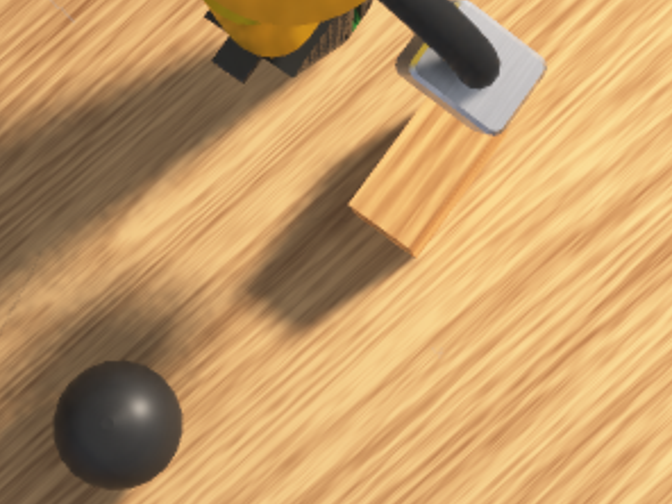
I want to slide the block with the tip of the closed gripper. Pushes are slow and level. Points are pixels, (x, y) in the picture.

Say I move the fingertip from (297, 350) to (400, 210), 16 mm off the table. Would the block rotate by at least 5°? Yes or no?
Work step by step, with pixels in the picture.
In the picture, it goes mostly up.
The center of mass is at (429, 168).
The push's line passes through the center of mass.
Pushing up, through the center of mass, slides it with almost no turn.
Answer: No
